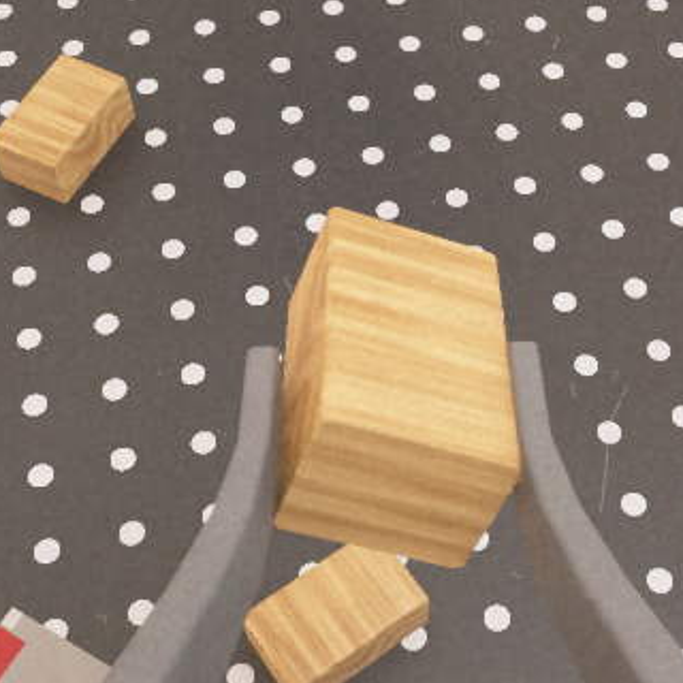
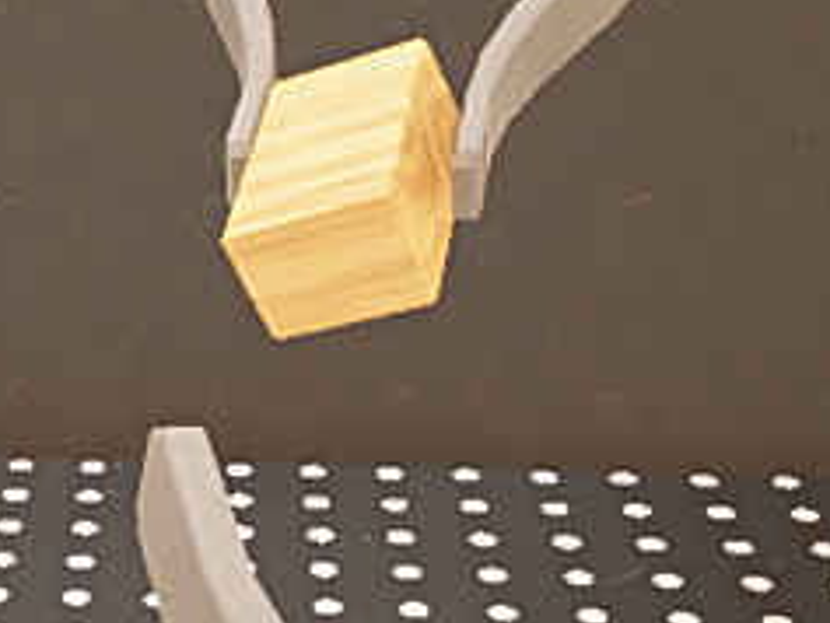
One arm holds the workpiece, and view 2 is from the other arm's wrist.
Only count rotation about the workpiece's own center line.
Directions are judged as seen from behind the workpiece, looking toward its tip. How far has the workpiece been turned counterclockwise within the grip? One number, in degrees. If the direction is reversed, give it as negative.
-22

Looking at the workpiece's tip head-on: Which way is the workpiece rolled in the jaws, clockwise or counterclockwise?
Counterclockwise

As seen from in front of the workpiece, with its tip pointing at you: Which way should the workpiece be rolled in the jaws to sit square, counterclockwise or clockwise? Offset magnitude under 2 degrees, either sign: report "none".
Clockwise
